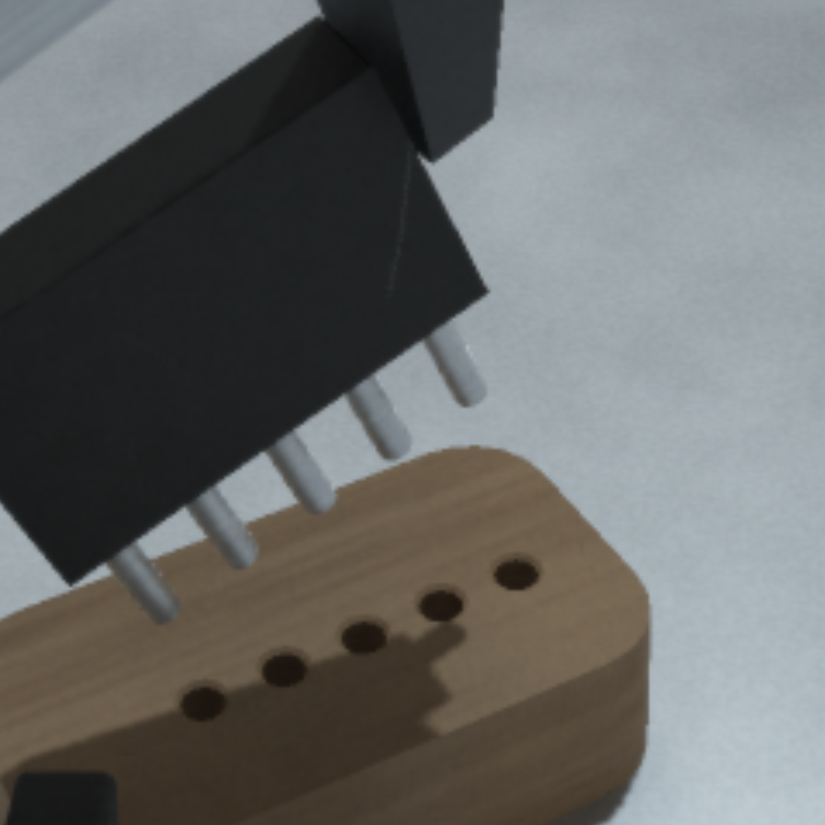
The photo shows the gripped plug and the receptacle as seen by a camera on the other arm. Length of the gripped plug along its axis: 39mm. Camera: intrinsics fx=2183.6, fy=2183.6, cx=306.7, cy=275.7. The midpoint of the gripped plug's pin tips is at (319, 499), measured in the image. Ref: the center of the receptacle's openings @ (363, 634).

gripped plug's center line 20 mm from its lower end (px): (223, 353)
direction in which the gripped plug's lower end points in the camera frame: [0.39, 0.65, 0.66]
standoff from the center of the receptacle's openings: 17.4 mm
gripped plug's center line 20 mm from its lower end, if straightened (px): (301, 312)
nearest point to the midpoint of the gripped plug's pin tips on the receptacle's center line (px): (351, 489)
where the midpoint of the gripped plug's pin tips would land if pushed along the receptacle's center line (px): (332, 645)

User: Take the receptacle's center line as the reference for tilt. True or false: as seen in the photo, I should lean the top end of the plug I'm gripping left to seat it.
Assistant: False

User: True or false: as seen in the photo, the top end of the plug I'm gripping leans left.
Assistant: True

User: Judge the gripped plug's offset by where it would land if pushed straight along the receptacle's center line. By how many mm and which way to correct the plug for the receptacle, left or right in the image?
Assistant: 2.9 mm right

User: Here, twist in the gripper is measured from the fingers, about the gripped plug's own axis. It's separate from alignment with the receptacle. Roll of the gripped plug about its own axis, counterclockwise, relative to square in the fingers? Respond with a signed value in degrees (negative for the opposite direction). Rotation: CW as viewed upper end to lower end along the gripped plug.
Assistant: -4

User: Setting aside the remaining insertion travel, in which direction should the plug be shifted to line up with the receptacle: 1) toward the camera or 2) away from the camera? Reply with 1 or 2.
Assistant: 2

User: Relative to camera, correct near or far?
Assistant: Far

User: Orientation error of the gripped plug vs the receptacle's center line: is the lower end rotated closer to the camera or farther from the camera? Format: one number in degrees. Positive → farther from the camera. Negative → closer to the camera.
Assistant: 9

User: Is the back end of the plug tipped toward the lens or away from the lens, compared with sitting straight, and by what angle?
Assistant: Toward the lens, 9°
